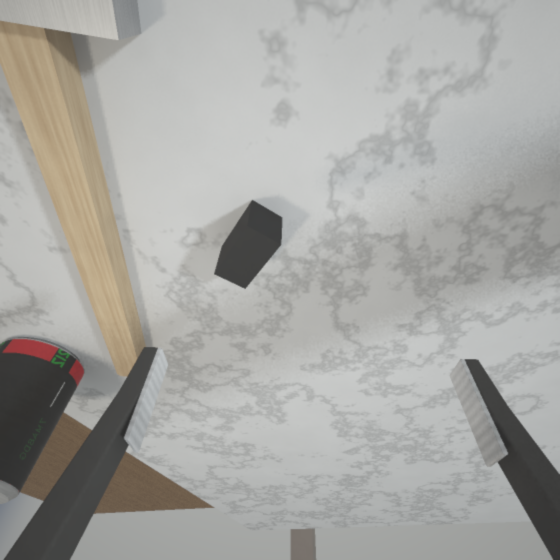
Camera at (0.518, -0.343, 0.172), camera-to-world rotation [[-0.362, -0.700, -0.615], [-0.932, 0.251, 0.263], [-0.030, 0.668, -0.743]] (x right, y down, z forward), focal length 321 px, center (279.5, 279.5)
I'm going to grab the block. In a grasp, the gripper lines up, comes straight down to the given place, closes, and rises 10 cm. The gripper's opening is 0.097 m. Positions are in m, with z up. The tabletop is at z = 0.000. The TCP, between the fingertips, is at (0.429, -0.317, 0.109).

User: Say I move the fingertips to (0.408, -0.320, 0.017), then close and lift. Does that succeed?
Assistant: No

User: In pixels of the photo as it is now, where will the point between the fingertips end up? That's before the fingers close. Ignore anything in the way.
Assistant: (319, 245)

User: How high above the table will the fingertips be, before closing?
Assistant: 0.017 m

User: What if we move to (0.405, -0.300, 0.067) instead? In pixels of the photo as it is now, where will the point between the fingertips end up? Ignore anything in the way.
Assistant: (289, 321)

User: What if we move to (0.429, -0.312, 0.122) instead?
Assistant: (295, 400)

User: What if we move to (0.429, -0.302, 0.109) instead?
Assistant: (268, 369)

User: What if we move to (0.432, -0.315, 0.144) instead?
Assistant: (306, 475)

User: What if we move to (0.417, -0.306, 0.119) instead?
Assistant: (290, 411)

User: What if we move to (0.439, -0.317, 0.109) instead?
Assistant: (299, 344)
